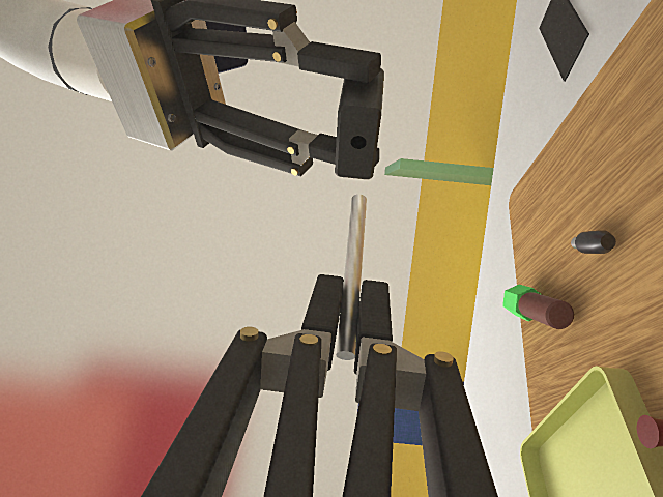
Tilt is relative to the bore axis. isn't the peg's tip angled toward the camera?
yes
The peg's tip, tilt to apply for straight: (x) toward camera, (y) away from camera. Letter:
y
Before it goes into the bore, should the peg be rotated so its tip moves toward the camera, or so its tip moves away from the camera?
It should be rotated so its tip moves away from the camera.
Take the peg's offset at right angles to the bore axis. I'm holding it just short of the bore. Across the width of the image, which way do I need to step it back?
To the left.
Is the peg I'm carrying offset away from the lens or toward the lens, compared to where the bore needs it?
It's offset away from the lens.
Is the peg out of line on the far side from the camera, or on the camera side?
On the far side from the camera, 2.6 mm.
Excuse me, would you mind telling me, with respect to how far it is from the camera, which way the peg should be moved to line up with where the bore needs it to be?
Nearer the camera
